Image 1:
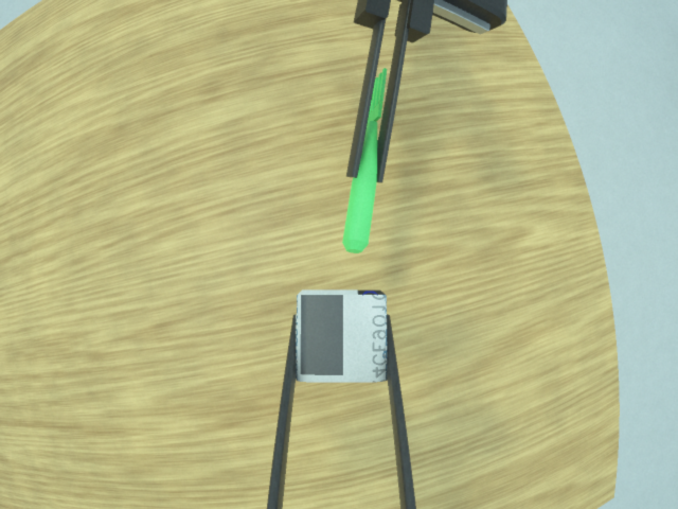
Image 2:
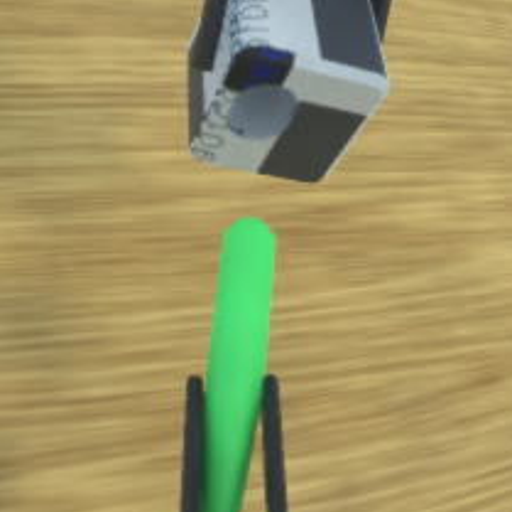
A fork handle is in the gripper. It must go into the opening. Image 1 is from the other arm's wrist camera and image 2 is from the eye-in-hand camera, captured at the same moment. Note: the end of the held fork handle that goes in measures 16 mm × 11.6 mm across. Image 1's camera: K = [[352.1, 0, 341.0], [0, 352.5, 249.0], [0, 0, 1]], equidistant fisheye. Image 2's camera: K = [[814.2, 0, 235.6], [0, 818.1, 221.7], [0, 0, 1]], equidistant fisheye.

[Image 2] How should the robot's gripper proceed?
Tilt the fork handle's rear end 8° right and 4° to the far side, pivoting on its leading end. Twist it 20° clockwise, as seen from its rear end. Move the fork handle 4.6 mm right and 13.2 mm to the near side. Then slide it straight in.
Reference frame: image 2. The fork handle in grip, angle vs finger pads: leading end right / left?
right
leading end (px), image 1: [353, 251]
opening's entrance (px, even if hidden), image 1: [358, 293]
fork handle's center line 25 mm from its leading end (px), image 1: [360, 205]
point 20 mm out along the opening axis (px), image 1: [357, 250]
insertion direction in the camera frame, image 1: [0.00, 0.98, -0.22]
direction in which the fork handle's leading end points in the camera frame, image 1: [-0.15, 0.96, -0.22]
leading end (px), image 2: [250, 230]
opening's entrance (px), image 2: [261, 113]
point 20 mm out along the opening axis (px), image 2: [268, 183]
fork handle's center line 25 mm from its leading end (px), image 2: [240, 327]
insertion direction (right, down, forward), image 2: [-0.05, -0.83, 0.56]
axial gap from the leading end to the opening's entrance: 22.8 mm
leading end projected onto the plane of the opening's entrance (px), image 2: [245, 150]
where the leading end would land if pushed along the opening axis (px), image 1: [354, 296]
